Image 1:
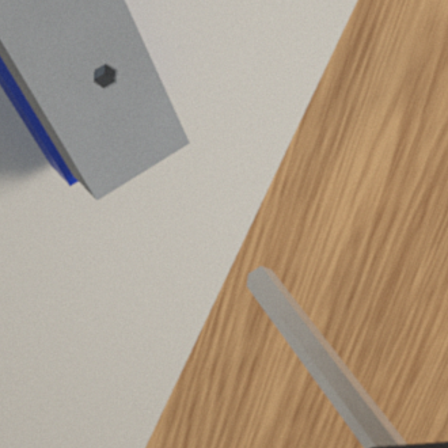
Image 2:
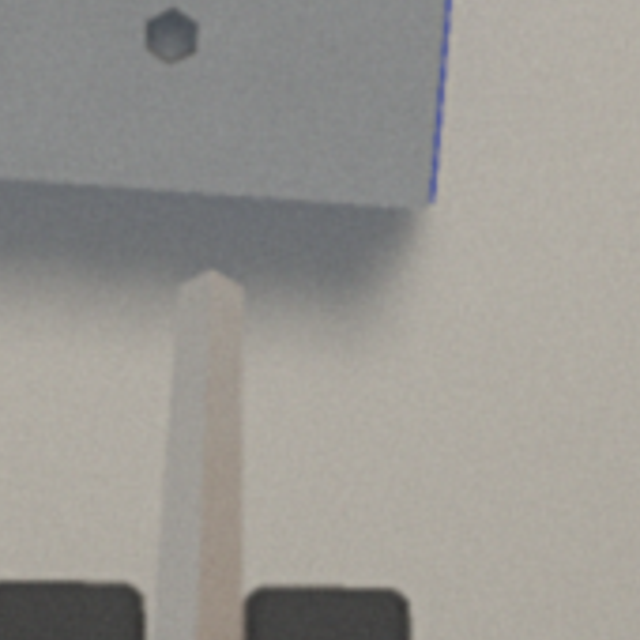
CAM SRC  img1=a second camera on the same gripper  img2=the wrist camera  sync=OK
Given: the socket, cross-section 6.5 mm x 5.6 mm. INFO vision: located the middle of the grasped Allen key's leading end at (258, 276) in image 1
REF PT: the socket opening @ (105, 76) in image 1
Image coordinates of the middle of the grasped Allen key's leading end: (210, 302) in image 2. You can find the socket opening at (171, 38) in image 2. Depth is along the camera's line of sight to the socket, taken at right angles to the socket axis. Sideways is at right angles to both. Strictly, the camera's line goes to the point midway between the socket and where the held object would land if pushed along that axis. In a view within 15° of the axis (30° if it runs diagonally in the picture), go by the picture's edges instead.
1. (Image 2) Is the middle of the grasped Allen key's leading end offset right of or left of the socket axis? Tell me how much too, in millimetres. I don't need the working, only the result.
right, 4.8 mm
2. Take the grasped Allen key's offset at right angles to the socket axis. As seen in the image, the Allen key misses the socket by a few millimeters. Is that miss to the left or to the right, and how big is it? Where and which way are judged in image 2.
To the right, 4.8 mm
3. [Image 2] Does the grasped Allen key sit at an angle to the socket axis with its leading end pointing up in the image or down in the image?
up
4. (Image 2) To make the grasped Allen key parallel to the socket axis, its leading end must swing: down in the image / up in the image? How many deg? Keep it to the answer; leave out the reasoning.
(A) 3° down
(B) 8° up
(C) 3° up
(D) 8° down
D
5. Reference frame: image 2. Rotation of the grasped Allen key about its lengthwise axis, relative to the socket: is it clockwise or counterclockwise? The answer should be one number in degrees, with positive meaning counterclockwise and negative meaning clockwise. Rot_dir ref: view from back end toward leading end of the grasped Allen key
4
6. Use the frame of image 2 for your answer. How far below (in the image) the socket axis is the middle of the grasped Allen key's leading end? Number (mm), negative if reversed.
10.0
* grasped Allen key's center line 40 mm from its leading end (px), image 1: (364, 418)
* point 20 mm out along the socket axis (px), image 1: (140, 105)
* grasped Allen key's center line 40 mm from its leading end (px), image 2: (201, 545)
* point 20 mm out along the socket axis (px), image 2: (167, 61)
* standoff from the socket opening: 84.3 mm
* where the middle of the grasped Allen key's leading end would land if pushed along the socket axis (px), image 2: (213, 126)
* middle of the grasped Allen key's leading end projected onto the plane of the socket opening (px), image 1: (80, 113)
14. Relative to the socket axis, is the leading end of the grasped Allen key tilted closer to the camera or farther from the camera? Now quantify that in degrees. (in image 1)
farther, 3°
